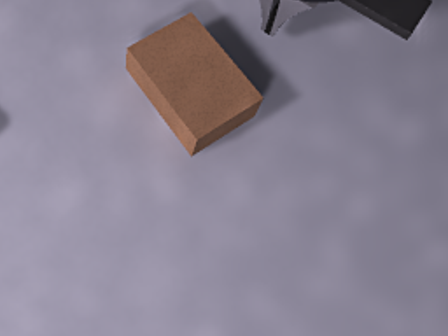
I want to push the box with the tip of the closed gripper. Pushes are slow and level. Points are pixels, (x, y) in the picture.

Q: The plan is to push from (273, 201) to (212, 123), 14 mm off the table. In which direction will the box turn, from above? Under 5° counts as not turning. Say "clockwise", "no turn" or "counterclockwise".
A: no turn
